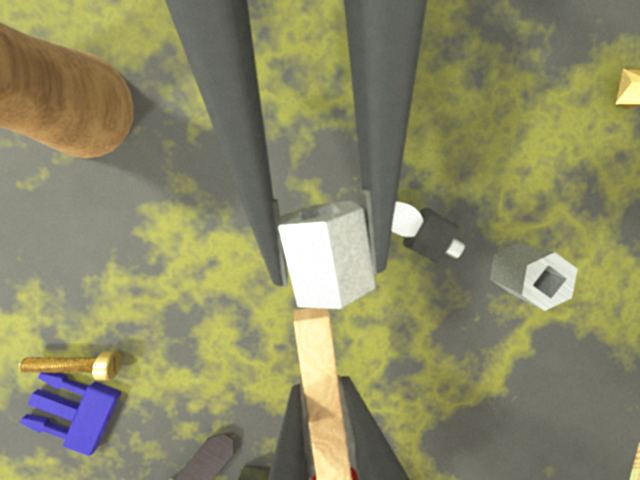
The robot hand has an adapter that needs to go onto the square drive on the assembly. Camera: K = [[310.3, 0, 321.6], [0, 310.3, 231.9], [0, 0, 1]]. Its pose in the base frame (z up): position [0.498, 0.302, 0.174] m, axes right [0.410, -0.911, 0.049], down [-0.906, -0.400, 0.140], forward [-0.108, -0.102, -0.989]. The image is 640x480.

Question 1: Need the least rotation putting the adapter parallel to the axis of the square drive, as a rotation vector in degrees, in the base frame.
[-5, 9, -4]
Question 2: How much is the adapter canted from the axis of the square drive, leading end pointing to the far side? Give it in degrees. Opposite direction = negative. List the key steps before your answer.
If it were straight, the adapter would be seen about 74° from end-on
It's seen about 64° from end-on
Its tail end leans 74 - 64 = 10° to the near side, so its leading end points to the far side
Final answer: 10
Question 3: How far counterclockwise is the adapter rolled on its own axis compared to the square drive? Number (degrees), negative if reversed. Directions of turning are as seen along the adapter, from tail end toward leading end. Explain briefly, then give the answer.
Across its leading end, its midline runs from [297, 296] to [369, 279]
Matched to the square drive, that would run from [297, 296] to [369, 280]
So it's rolled about 1° counterclockwise
Final answer: 1
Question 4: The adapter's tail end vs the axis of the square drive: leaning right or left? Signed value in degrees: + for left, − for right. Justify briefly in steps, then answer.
Leading end at [333, 288]
20 mm back along its center line: [323, 235]
If it were straight, that would be at [326, 233]
The difference has a component of 3.8 px left
At about 2.89 px/mm, that's 3.8 / 2.89 = 1.3 mm
Its tail end leans asin(1.3 / 20) = 4° that way, so its leading end points right
Final answer: 4
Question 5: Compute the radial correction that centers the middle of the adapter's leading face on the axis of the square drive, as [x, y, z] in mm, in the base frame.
[-5.0, 7.8, -3.8]
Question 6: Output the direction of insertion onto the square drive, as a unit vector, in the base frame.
[-0.85, -0.52, 0.05]
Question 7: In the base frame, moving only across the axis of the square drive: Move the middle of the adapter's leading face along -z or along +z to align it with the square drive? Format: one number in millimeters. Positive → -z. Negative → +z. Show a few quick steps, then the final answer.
Move right ≈ -9.3 mm, along [0.52, -0.85, 0.00]
Move to the far side ≈ 3.8 mm, along [-0.04, -0.02, -1.00]
z: -9.3 × 0.0 + 3.8 × -1.0 = -3.8 mm
Final answer: 3.8
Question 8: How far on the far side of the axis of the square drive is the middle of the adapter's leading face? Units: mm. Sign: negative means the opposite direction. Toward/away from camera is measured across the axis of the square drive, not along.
-3.8
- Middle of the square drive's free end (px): [311, 313]
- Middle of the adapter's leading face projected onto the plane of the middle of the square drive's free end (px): [336, 313]
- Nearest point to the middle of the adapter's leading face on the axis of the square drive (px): [307, 288]
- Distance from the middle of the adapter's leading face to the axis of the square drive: 10.0 mm
